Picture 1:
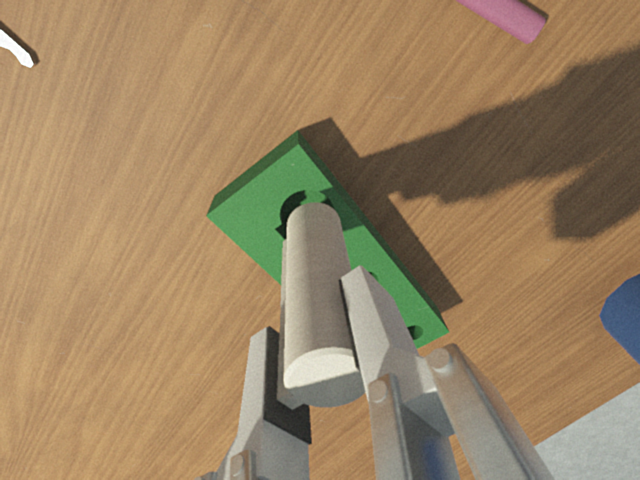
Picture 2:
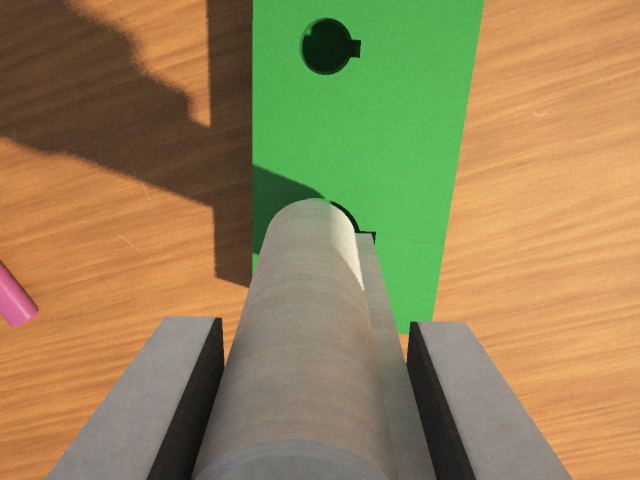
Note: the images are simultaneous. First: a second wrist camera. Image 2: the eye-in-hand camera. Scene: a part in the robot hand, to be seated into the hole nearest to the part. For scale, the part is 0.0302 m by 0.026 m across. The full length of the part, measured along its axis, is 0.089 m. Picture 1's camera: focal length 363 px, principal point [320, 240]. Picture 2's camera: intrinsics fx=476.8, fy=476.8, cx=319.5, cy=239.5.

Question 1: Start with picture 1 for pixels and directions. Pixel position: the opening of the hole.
[307, 215]

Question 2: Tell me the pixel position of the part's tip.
[313, 225]

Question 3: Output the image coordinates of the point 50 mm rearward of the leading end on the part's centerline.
[320, 292]

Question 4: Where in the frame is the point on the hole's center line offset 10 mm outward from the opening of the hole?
[308, 225]

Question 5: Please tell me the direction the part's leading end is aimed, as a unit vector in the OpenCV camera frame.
[-0.07, -0.53, 0.84]

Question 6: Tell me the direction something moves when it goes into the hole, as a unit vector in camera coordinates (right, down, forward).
[-0.07, -0.53, 0.84]

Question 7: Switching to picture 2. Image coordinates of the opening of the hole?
[315, 242]

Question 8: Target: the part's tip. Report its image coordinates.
[310, 241]

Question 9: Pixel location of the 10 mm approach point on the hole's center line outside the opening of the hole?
[314, 255]

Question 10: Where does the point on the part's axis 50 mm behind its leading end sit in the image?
[304, 340]

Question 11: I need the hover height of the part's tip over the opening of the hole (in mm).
7.4 mm

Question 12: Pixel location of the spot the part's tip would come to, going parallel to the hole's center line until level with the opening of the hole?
[311, 232]

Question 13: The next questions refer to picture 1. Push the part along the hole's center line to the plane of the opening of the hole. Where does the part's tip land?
[313, 217]

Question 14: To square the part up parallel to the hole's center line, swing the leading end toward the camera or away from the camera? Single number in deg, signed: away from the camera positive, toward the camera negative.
0

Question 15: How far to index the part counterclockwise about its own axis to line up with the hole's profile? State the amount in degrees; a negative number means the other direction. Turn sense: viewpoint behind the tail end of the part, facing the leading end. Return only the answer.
-2

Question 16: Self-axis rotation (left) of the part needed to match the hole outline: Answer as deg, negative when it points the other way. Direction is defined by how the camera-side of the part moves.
-2

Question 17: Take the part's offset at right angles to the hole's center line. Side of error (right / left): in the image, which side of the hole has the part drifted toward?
Right

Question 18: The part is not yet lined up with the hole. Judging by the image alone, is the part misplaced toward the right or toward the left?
Toward the right

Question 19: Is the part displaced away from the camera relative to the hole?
Yes

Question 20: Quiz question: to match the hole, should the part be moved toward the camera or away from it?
Toward it

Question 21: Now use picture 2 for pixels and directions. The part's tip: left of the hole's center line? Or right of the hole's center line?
Left

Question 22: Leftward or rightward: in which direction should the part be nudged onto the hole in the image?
Rightward
